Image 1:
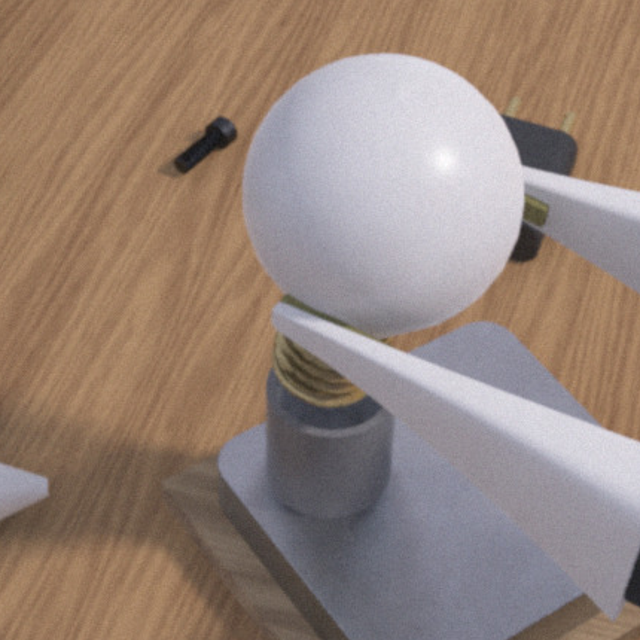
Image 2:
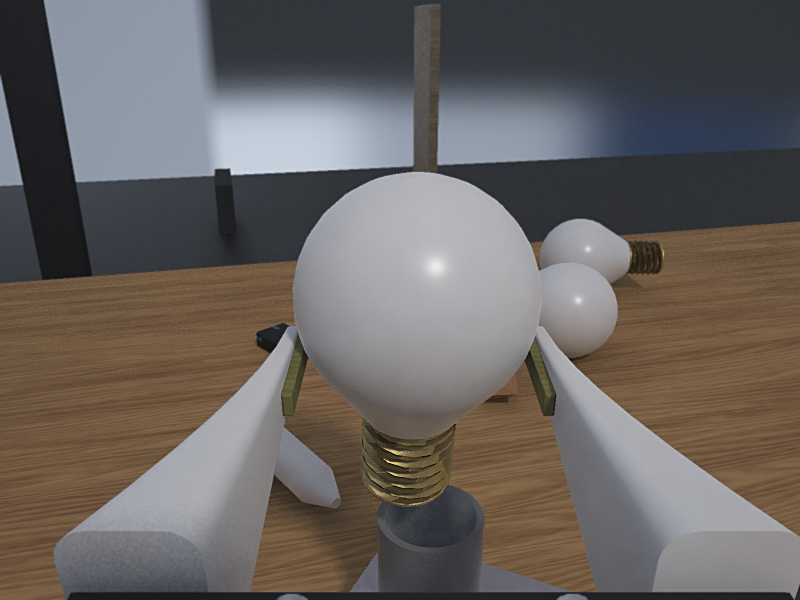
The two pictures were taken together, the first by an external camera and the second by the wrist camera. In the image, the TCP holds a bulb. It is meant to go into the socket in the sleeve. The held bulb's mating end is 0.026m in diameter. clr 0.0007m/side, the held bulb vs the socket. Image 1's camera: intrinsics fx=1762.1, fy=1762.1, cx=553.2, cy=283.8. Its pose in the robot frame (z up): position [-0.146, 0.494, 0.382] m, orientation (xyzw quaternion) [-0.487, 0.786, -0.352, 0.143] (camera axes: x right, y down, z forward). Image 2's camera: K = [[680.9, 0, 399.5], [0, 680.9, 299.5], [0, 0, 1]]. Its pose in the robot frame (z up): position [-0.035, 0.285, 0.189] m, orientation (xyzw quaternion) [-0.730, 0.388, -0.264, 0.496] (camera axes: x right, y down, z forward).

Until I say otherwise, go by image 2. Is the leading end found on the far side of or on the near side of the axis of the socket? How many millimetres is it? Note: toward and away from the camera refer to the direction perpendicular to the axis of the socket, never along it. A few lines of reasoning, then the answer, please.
Image 2: leading end at (405, 473), socket at (430, 515)
Image 1: leading end at (324, 365), socket at (332, 386)
Let g be the gap along the axis, d the offset away from image 2's camera, and s the offset to the right in image 2
s ≈ -7.4 mm
In image 2 it looks 11.0 mm out along the axis: 0.78 g + 0.63 d + 0.01 s = 11.0
In image 1 it looks -2.1 mm across the axis (right is positive): -0.85 d + 0.53 s = -2.1
Solving: g = 15.9 mm, d = -2.1 mm
Answer: Near side, 2.1 mm
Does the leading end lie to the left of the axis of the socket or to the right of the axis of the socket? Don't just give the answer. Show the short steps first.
Leading end at (405, 473), socket at (430, 515)
Gap along the axis ≈ 16.0 mm
Pushed straight in, it lands at (405, 519)
Its miss has a component of 25.2 px left
Scale that way ≈ 3.39 px/mm
Offset = 25.2 / 3.39 = 7.4 mm
Answer: Left
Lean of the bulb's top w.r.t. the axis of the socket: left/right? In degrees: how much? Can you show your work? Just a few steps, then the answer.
Leading end at (405, 473)
50 mm back along its center line: (414, 330)
If it were straight, that would be at (406, 312)
The difference has a component of 8.9 px right
At about 3.97 px/mm, that's 8.9 / 3.97 = 2.2 mm
Its top leans asin(2.2 / 50) = 3° that way, so its leading end points left
Answer: Right, 3 degrees
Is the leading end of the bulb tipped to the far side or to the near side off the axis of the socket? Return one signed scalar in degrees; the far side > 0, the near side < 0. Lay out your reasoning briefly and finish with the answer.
If it were straight, the bulb would be seen about 54° from end-on
It's seen about 43° from end-on
Its top leans 54 - 43 = 11° to the near side, so its leading end points to the far side
Answer: 11
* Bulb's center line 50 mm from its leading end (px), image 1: (373, 225)
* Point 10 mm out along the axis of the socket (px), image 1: (333, 358)
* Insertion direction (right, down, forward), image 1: [-0.12, 0.69, 0.71]
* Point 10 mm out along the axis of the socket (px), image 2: (431, 487)
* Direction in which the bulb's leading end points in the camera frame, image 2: [-0.04, 0.84, 0.54]
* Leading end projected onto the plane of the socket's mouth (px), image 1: (322, 409)
